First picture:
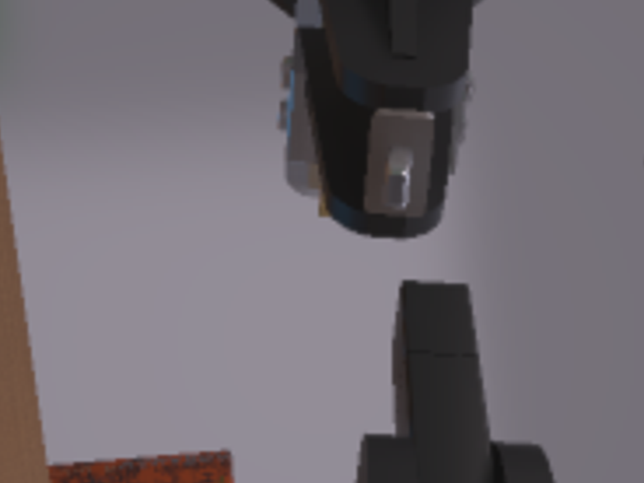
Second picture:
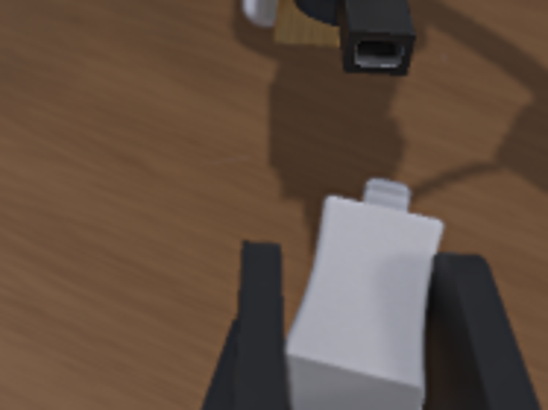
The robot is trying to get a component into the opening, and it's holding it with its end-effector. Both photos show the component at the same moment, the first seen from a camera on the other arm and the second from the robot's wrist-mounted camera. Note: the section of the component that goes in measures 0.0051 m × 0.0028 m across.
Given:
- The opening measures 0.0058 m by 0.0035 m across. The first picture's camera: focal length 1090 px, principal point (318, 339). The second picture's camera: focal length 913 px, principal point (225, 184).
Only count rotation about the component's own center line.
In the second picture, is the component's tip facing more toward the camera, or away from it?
away
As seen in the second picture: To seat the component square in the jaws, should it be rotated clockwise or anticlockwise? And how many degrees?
3° anticlockwise
